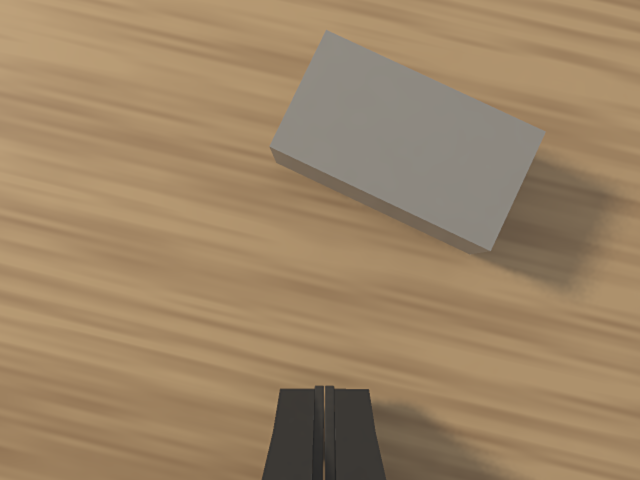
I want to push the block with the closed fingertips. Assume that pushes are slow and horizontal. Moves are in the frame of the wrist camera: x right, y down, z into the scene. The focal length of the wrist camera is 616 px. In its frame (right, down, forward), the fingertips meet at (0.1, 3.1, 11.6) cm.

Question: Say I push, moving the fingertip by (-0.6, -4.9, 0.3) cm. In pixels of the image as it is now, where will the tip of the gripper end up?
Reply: (294, 145)

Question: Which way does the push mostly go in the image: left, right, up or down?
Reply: up

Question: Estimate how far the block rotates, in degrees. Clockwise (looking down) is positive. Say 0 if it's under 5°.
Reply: 25

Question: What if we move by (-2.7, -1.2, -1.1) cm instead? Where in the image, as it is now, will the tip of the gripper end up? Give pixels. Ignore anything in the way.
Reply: (167, 354)
